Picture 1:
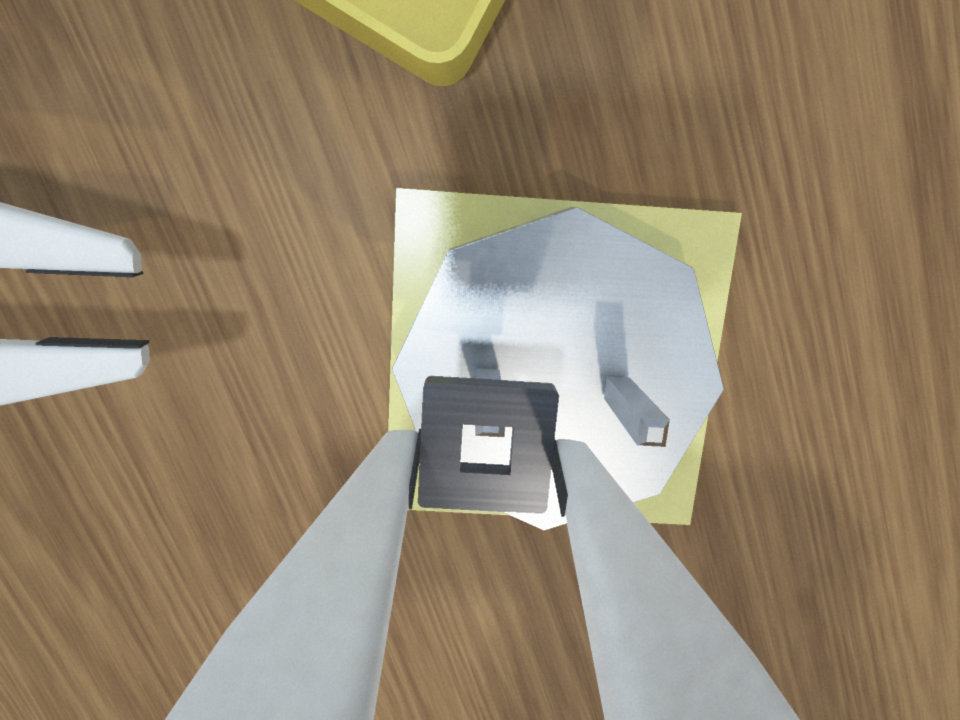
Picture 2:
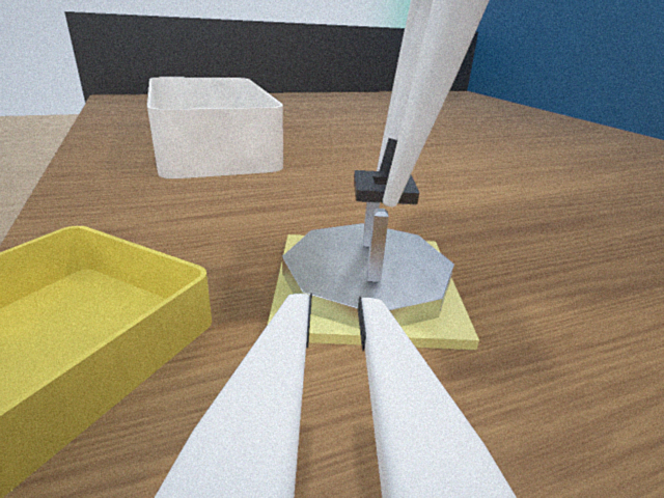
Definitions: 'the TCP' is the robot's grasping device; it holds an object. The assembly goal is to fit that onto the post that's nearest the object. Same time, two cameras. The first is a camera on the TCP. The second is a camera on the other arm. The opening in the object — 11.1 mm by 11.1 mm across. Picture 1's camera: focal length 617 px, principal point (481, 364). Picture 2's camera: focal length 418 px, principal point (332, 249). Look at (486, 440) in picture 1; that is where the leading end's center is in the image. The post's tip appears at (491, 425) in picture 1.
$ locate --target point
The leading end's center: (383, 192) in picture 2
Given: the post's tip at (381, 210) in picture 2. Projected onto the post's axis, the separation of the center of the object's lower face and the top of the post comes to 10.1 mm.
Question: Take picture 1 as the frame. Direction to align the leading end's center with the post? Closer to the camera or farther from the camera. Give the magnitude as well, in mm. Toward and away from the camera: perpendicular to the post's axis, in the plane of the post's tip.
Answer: farther, 0.1 mm

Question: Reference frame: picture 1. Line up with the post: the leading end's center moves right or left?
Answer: right

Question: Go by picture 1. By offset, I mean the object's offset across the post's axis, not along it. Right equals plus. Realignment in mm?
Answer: 1.4 mm
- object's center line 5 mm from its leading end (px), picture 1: (486, 448)
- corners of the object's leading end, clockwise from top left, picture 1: (425, 374), (556, 382), (544, 502), (419, 495)
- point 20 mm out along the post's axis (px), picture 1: (494, 457)
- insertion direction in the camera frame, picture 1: [-0.02, -0.24, 0.97]
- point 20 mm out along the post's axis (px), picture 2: (385, 171)
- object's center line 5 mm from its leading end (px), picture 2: (385, 182)
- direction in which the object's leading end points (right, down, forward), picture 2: [-0.05, 0.88, 0.48]
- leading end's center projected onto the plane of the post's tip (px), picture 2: (381, 211)
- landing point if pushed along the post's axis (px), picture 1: (485, 425)

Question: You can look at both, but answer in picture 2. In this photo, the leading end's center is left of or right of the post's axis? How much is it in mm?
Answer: right, 0.3 mm
